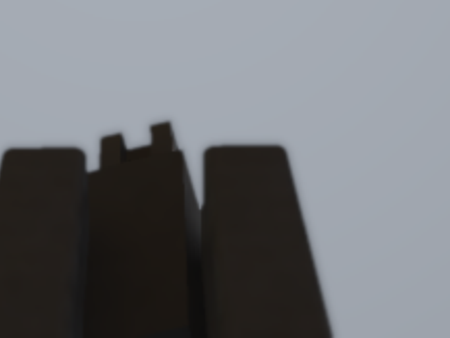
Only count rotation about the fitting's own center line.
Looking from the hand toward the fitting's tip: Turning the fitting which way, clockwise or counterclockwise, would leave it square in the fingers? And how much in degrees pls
14.3° clockwise
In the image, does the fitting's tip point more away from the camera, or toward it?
away
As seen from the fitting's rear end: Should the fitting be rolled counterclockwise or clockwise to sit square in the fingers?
clockwise
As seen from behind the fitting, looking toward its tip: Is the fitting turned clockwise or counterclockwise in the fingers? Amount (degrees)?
14.3° counterclockwise
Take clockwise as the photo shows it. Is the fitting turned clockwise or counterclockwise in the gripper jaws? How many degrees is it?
14.3° counterclockwise
